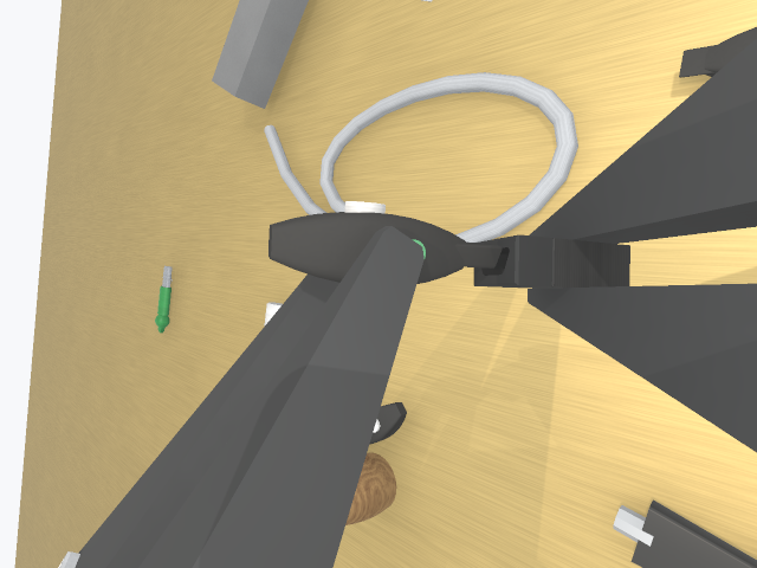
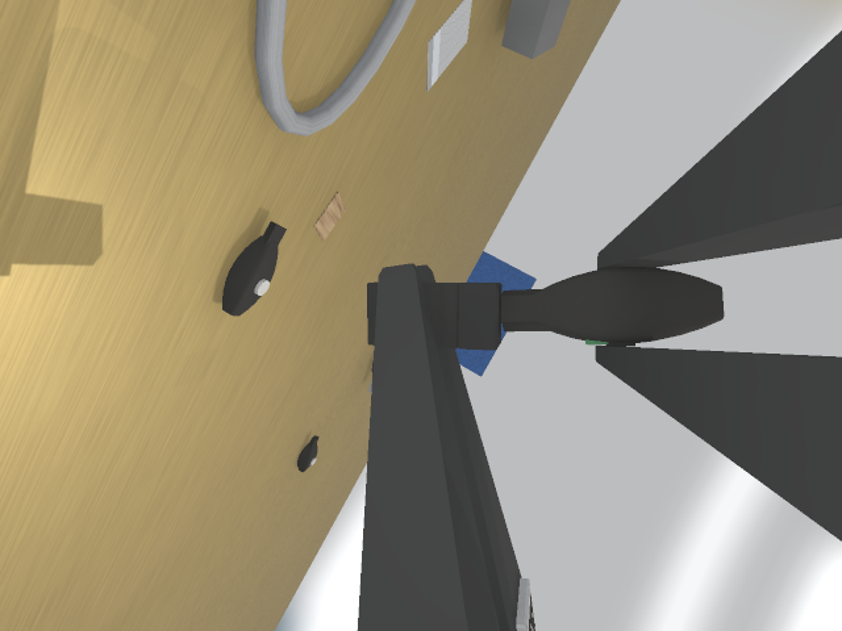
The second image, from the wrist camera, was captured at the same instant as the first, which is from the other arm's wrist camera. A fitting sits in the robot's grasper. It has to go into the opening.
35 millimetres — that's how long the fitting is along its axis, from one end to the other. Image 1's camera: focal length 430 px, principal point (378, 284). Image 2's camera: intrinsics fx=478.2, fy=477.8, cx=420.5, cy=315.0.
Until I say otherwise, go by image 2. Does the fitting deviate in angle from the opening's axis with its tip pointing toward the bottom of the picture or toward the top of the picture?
down
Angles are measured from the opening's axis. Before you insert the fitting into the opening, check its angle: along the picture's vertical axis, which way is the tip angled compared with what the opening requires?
Down
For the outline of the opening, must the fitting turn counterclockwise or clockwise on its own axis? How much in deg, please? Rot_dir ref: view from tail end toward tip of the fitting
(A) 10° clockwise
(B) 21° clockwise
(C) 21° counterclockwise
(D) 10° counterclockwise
D
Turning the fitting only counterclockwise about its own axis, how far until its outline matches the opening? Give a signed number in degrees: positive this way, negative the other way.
10
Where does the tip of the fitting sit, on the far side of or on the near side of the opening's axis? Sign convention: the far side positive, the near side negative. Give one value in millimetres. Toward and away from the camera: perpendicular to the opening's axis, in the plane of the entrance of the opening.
1
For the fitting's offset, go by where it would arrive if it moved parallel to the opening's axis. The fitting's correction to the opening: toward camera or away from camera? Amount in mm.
Toward camera, 1 mm.
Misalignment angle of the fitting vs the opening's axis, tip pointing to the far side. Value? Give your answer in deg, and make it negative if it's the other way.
0
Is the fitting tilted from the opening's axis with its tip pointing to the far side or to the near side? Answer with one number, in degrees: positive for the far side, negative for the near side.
0
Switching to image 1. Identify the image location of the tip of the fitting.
(488, 255)
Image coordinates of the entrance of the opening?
(493, 262)
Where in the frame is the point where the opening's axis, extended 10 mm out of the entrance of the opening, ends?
(438, 258)
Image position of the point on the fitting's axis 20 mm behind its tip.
(371, 248)
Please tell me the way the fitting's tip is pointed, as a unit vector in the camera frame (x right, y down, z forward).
[0.95, 0.04, 0.32]
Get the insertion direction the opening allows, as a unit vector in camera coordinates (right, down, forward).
[0.93, 0.04, 0.36]
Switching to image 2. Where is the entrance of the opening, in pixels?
(500, 315)
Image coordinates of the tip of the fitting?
(502, 310)
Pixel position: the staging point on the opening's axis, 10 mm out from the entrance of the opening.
(558, 316)
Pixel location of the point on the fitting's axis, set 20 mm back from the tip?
(620, 306)
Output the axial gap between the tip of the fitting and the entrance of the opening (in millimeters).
0
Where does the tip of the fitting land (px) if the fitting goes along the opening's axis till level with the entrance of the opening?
(500, 310)
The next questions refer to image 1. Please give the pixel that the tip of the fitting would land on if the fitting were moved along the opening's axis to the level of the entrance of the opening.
(489, 255)
